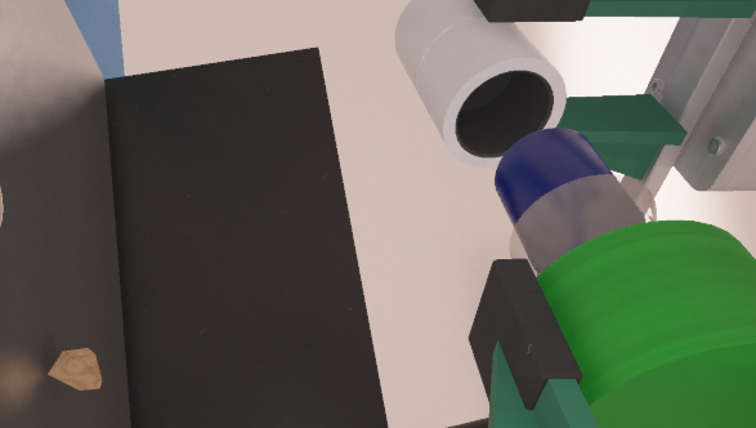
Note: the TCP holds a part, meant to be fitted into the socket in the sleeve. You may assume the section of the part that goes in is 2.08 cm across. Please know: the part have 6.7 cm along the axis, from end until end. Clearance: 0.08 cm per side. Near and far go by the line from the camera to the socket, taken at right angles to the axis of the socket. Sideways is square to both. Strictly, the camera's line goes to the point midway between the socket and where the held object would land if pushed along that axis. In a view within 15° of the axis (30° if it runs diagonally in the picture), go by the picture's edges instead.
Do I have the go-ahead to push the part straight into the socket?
No. Tilt the part's tail end 2° right and 4° away from the camera, pivoting on its tip. Then push it straight in.
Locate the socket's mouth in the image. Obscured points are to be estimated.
[503, 116]
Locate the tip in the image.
[541, 168]
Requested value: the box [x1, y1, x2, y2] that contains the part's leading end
[495, 128, 589, 204]
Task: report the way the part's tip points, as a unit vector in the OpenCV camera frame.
[0.00, -0.69, 0.73]
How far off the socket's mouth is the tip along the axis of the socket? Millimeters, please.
23 mm
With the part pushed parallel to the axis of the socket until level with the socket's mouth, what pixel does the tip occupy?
[504, 115]
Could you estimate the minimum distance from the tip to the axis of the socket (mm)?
0
